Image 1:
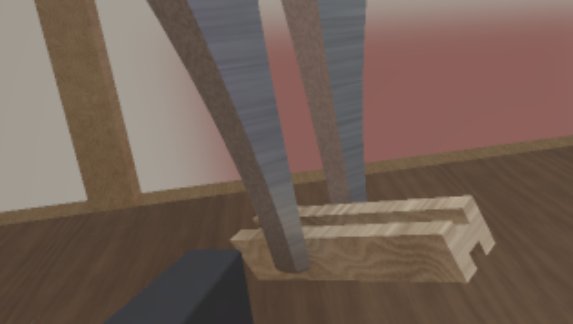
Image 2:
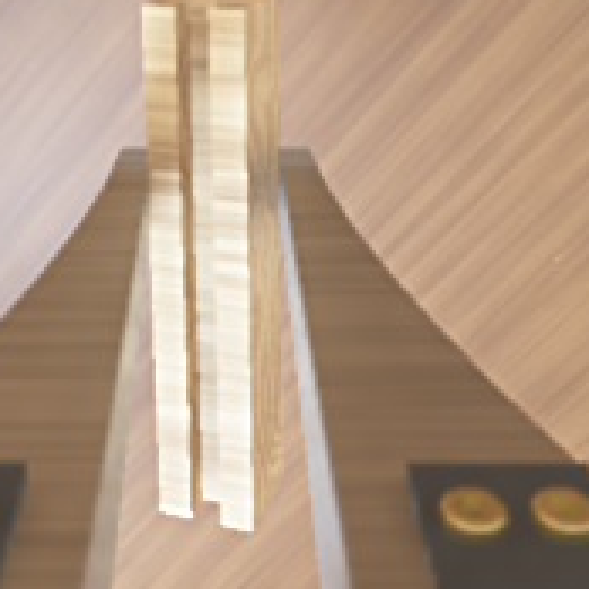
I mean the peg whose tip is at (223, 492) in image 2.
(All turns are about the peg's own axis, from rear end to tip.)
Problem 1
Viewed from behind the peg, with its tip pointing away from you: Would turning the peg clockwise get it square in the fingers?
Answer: no
